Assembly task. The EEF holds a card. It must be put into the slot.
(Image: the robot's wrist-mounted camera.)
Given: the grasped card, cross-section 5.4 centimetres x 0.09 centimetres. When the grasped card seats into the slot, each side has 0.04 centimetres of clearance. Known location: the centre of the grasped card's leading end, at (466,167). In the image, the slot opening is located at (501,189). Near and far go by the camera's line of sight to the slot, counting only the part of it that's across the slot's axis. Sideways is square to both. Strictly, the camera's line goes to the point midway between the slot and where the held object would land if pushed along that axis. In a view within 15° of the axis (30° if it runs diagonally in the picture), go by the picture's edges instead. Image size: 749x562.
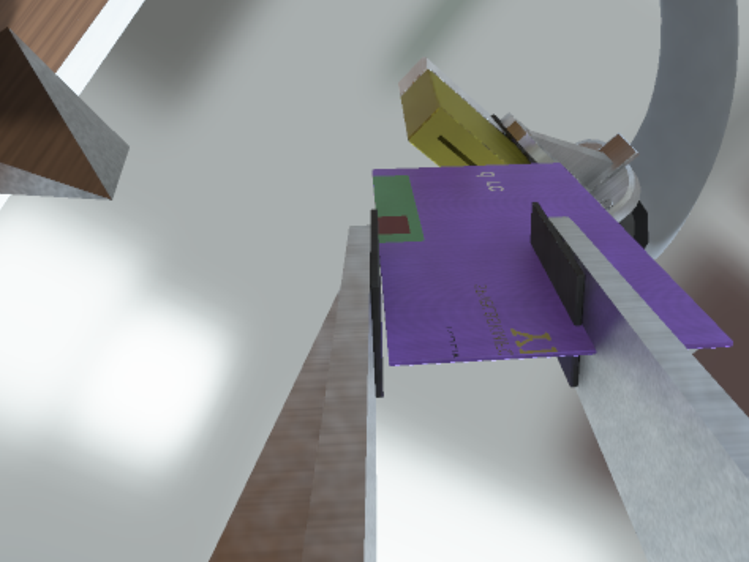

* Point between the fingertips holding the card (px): (454,252)
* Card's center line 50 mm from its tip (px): (508,247)
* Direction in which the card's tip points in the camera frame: [-0.08, -0.30, 0.95]
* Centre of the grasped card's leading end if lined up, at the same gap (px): (509,207)
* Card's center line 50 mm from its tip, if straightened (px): (503,274)
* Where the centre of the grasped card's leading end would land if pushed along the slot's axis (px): (461,150)
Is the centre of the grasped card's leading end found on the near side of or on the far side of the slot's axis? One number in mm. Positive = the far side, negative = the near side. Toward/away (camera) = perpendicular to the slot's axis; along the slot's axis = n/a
-17.8
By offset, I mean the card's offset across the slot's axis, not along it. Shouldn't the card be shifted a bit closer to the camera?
No
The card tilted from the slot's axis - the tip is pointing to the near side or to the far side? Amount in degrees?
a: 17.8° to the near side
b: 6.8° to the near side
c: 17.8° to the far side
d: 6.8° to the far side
d
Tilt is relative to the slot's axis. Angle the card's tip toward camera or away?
toward
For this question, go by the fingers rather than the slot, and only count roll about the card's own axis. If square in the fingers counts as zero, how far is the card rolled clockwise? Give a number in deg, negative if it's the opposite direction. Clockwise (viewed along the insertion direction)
1.0
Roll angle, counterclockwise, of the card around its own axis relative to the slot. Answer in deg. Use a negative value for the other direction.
42.9
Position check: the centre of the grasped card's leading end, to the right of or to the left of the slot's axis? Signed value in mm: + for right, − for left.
-7.2
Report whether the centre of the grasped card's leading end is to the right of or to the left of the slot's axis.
Left
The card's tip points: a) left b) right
a
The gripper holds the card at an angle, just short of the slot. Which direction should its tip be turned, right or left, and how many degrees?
Right, 3.5 degrees
